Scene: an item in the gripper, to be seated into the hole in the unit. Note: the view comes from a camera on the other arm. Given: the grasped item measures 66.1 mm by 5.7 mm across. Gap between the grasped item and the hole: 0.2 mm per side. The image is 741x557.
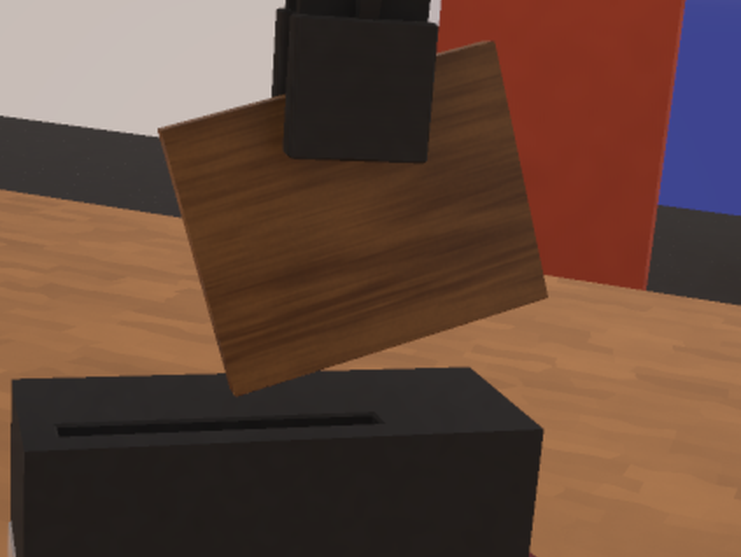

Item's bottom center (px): (392, 343)
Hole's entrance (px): (223, 423)
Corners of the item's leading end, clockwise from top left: (230, 390), (537, 293), (548, 298), (235, 397)
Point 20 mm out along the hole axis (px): (228, 330)
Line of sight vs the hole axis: 69.5°
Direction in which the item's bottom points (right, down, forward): [0.23, 0.94, 0.26]
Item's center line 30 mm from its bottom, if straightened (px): (404, 194)
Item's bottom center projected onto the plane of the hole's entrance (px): (383, 442)
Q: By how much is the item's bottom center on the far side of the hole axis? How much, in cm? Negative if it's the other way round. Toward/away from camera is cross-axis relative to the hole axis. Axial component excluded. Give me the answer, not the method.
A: -0.50
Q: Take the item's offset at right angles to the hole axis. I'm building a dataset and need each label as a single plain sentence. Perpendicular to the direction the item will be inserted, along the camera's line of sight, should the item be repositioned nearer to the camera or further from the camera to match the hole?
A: It should be repositioned further from the camera.
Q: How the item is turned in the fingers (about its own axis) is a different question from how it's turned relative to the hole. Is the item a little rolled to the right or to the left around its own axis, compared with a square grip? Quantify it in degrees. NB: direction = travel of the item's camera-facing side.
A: Right, 3.1°
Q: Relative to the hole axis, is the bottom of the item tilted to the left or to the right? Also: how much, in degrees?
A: Right, 17.7°
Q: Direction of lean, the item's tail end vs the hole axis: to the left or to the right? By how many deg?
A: Left, 17.7°
